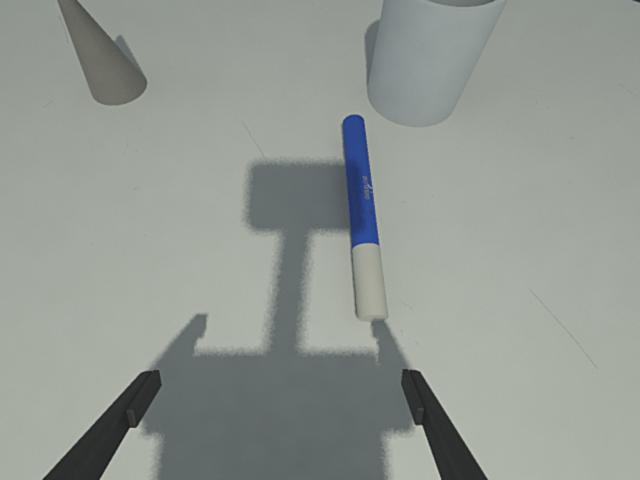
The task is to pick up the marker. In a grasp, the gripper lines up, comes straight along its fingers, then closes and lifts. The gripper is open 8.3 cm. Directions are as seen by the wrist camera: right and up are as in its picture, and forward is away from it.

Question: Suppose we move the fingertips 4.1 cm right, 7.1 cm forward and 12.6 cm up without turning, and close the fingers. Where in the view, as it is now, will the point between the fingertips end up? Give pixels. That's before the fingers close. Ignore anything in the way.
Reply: (369, 101)

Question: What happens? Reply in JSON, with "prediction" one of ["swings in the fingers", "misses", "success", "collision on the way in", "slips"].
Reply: {"prediction": "misses"}

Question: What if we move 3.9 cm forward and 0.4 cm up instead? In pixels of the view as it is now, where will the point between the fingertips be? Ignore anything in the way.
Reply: (292, 332)

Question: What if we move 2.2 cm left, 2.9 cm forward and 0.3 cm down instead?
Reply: (239, 354)
